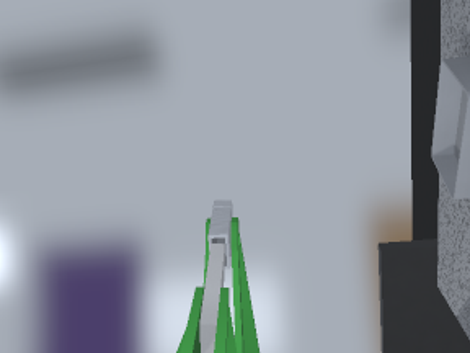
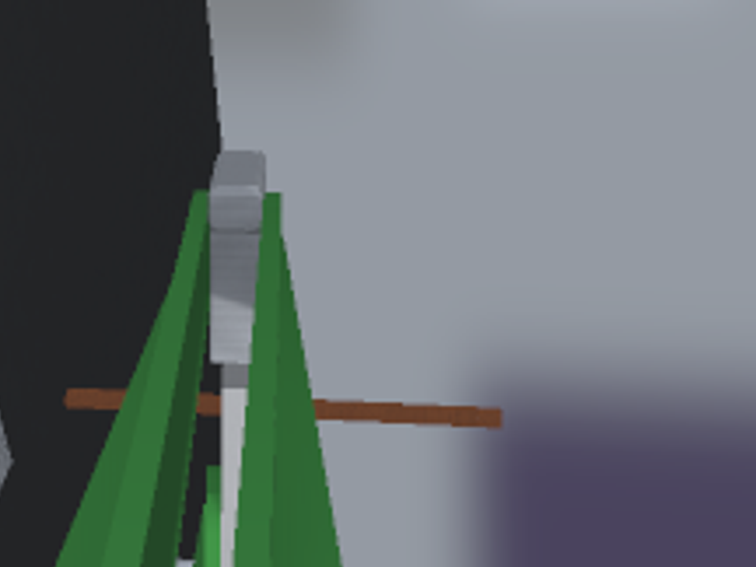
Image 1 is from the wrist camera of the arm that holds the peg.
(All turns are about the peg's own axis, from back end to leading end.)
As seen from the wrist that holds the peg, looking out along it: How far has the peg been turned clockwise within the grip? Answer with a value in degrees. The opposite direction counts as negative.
0

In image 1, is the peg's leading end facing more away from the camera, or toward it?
Away

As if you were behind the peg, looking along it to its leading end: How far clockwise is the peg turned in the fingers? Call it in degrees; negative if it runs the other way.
0
